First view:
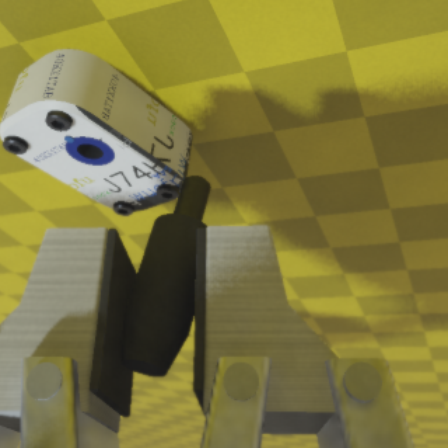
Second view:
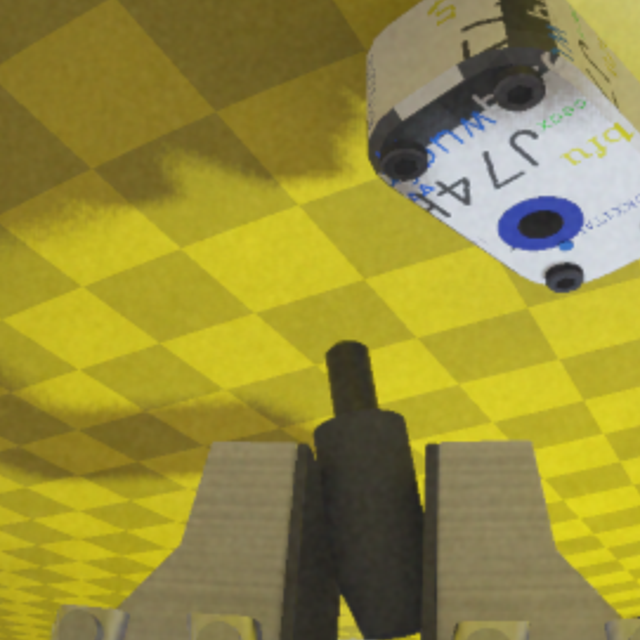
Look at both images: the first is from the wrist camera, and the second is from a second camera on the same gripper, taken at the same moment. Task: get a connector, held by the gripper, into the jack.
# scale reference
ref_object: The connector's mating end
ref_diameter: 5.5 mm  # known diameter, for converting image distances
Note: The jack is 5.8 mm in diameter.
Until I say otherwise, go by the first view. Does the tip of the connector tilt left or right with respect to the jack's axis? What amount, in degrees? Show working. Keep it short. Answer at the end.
Tip at [198, 181]
30 mm back along its center line: [154, 332]
If it were straight, that would be at [177, 339]
The difference has a component of 24.8 px left
At about 6.21 px/mm, that's 24.8 / 6.21 = 4.0 mm
Its back end leans asin(4.0 / 30) = 8° that way, so its tip points right
Answer: right, 8°
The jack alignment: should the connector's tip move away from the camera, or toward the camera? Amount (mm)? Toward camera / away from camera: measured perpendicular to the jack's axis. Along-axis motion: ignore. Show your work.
The first view: tip at [198, 181], jack at [90, 151]
The second view: tip at [345, 347], jack at [540, 224]
Let g be the gap along the axis, d the offset away from the first view's camera, and s the offset to the right in the first view
s ≈ 22.5 mm
In the first view it looks 0.4 mm out along the axis: 0.84 g + 0.53 d - 0.06 s = 0.4
In the second view it looks 10.6 mm out along the axis: 0.8 g - 0.56 d - 0.24 s = 10.6
Solving: g = 10.6 mm, d = -13.5 mm
Answer: away, 13.5 mm
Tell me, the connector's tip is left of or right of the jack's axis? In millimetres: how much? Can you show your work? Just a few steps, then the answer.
Tip at [198, 181], jack at [90, 151]
Gap along the axis ≈ 10.6 mm
Pushed straight in, it lands at [203, 136]
Its miss has a component of 108.4 px right
Scale that way ≈ 4.81 px/mm
Offset = 108.4 / 4.81 = 22.5 mm
Answer: right, 22.5 mm
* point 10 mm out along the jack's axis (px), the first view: [79, 191]
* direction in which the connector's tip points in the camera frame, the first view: [0.22, -0.77, 0.60]
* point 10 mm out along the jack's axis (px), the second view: [552, 291]
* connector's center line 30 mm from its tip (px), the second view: [387, 585]
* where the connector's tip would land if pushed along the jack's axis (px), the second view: [345, 276]
